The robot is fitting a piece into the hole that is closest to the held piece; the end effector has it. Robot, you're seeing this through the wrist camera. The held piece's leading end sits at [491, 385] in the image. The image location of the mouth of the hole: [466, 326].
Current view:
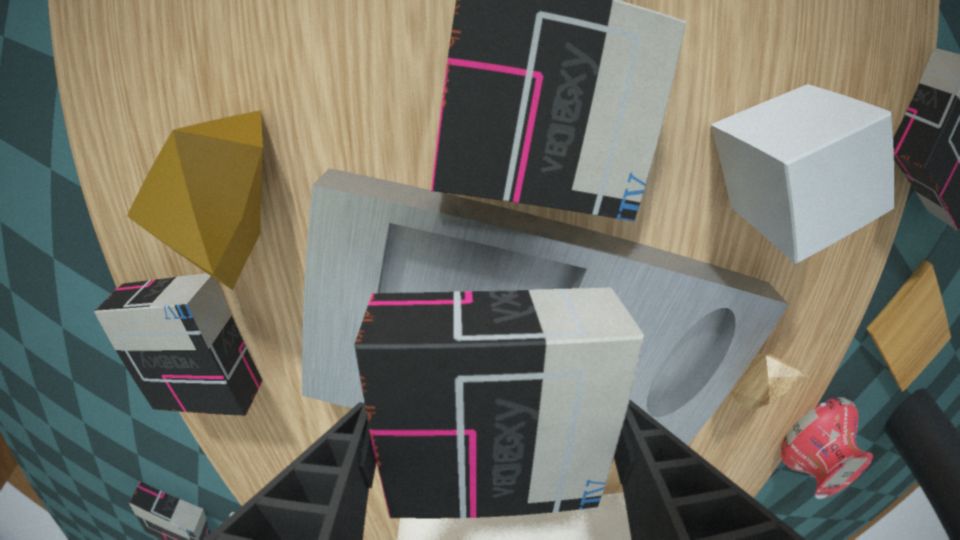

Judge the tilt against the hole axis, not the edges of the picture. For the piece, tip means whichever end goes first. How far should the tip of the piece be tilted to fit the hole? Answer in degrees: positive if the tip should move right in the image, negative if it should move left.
+3°

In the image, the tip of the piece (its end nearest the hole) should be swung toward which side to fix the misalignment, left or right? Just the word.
right

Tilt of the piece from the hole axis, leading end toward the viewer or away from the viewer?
Away

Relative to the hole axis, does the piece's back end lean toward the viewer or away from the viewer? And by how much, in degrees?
Toward, 6°

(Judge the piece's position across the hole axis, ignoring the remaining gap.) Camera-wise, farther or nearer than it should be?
Nearer

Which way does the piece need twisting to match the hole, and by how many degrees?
Clockwise, 14°

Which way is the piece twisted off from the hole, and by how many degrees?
Counterclockwise, 14°

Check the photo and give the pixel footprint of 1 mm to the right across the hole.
3.5

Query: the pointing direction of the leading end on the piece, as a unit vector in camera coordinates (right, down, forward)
[-0.04, -0.41, 0.91]

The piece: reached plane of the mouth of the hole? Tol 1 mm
No

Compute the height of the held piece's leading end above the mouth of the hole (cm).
2.8 cm

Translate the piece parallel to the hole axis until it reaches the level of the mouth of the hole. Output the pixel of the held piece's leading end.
[488, 316]

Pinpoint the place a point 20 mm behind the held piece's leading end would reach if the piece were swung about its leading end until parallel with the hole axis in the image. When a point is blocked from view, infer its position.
[494, 454]

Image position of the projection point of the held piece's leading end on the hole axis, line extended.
[465, 397]
